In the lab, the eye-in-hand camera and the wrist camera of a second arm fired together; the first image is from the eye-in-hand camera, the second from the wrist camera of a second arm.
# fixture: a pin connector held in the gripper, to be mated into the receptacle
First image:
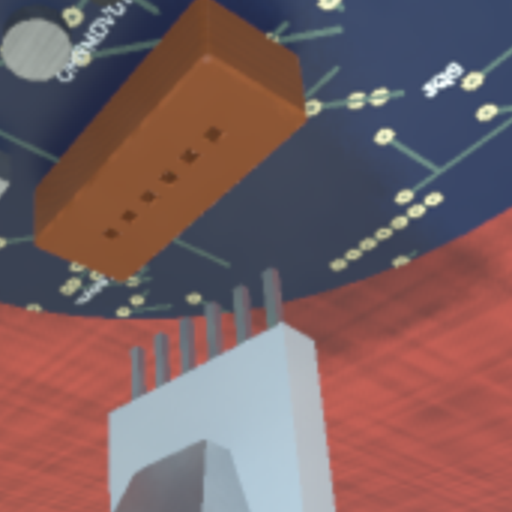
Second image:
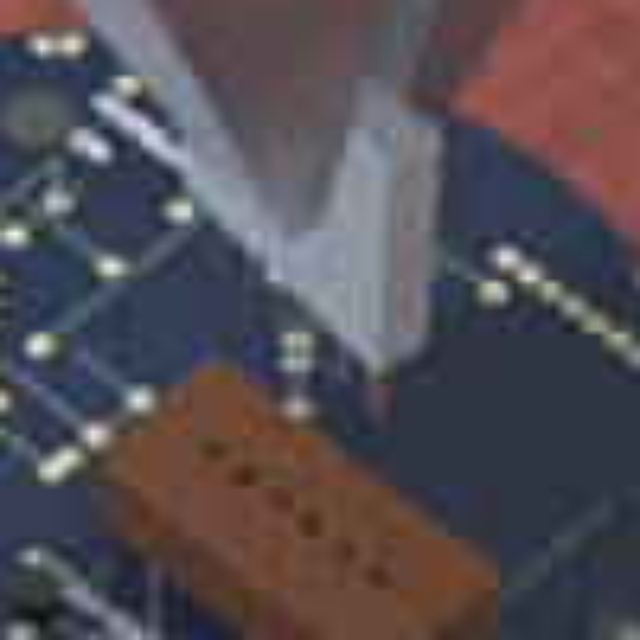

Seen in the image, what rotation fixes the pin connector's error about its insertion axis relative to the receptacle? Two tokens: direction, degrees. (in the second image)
anticlockwise 7

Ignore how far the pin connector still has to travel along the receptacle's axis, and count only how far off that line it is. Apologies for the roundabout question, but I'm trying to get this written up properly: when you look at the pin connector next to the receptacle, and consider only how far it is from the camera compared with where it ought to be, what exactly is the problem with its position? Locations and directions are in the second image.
It's too far from the camera

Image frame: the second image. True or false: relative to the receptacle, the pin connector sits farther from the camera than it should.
True
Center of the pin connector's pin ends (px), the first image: x=199, y=313
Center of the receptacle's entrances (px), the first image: x=158, y=189
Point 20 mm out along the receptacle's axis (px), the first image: x=166, y=346
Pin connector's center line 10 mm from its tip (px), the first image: x=204, y=402
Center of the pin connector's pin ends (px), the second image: x=301, y=334
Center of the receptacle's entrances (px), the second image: x=297, y=512
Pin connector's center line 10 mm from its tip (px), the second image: x=304, y=241
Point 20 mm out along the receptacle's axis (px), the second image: x=296, y=337
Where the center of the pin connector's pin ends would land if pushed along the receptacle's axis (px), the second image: x=301, y=476
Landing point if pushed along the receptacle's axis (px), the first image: x=190, y=187
